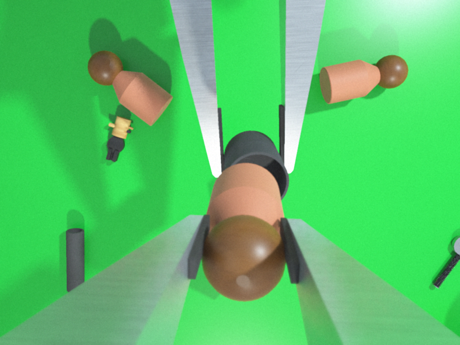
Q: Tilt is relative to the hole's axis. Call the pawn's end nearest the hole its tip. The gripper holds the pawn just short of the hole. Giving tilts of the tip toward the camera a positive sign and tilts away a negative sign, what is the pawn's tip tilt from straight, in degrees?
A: -2.8°
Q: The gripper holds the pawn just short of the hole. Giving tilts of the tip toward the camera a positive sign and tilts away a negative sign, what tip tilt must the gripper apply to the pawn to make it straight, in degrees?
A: +2.8°
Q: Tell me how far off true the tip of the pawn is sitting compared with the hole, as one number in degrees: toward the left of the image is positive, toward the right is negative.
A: -4.0°
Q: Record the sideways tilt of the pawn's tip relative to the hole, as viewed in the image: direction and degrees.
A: Right, 4.0°
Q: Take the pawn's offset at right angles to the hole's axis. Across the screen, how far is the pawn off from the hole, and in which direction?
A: 5.9 mm to the left
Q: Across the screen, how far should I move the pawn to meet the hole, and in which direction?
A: 5.9 mm to the right
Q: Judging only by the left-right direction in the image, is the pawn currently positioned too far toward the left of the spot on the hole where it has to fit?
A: Yes
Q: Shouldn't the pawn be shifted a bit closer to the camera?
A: No
